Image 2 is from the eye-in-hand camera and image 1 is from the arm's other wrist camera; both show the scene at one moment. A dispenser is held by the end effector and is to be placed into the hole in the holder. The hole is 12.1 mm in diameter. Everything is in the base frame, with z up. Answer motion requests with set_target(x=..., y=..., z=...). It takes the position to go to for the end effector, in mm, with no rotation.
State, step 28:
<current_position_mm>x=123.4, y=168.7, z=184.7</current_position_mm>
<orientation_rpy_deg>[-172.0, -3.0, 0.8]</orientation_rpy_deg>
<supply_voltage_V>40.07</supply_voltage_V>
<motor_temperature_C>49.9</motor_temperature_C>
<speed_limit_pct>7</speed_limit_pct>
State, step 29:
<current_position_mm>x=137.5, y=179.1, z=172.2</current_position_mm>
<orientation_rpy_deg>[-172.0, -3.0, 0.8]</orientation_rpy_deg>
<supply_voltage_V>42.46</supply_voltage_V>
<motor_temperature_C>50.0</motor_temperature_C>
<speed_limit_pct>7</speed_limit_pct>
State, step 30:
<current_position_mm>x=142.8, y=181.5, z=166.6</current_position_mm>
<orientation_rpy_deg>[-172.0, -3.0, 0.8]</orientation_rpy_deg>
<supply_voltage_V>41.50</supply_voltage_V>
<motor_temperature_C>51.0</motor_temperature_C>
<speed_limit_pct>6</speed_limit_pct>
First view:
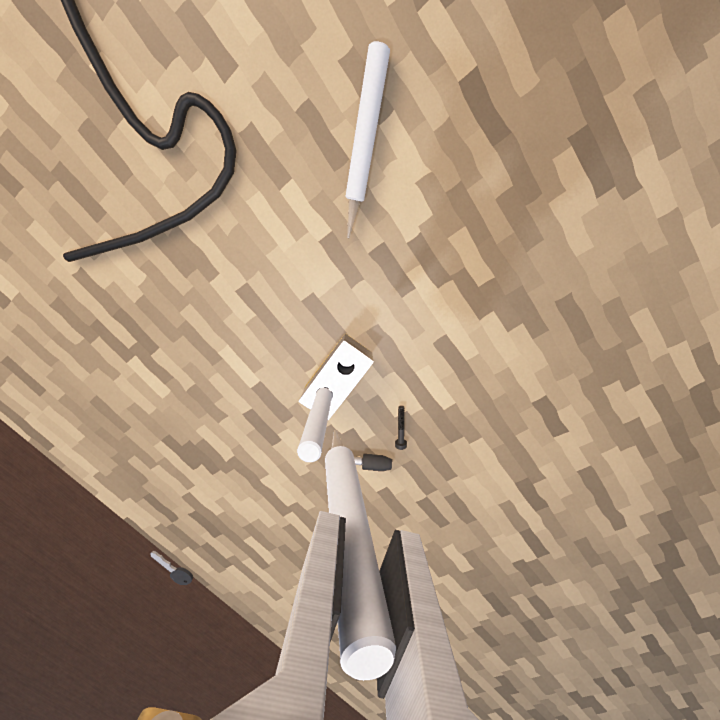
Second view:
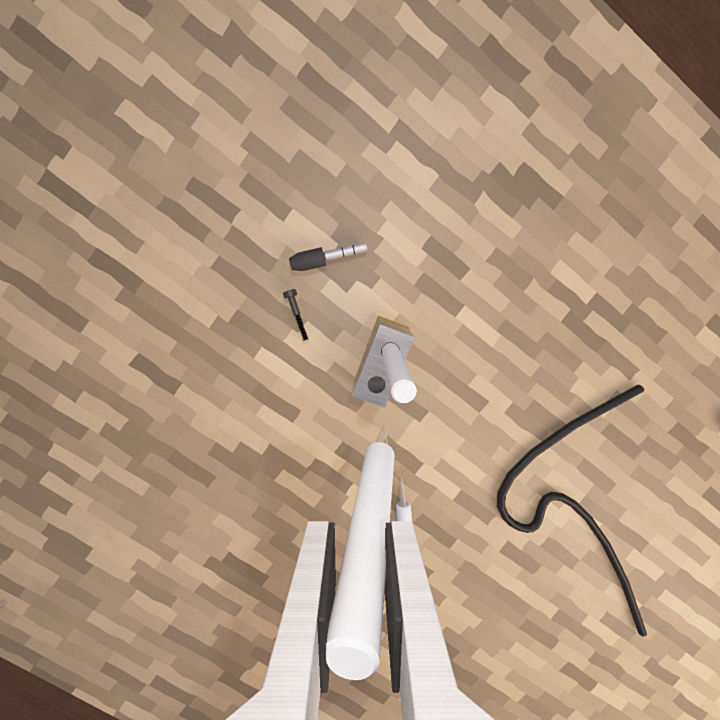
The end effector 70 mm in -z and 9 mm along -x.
set_target(x=133.8, y=181.5, z=96.6)
